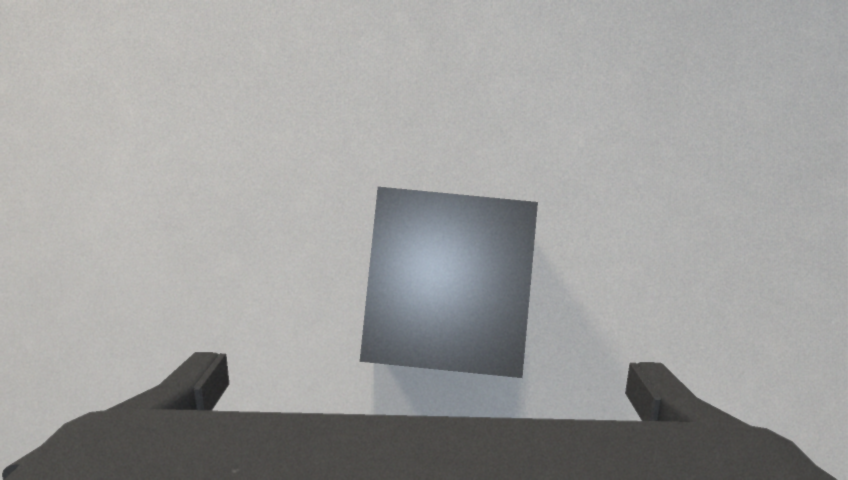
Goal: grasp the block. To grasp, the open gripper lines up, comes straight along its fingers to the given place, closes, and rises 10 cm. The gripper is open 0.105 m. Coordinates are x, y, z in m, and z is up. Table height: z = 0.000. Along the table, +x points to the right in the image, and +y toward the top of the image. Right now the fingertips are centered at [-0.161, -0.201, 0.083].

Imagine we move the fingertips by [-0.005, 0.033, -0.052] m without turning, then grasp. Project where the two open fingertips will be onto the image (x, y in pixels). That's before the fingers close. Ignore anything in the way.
[271, 250] and [557, 256]

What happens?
It's held firmly, and lifts cleanly.

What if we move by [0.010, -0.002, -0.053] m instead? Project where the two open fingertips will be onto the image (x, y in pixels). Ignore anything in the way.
[312, 346] and [600, 352]

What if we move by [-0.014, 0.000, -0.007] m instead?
[188, 363] and [567, 372]

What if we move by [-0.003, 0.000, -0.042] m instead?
[266, 344] and [572, 351]

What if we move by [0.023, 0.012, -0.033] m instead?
[336, 311] and [657, 318]

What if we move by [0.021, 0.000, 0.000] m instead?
[306, 368] and [705, 377]

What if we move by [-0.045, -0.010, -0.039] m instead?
[140, 376] and [451, 383]

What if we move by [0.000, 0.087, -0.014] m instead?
[251, 65] and [603, 71]

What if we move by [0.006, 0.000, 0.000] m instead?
[252, 368] and [650, 377]
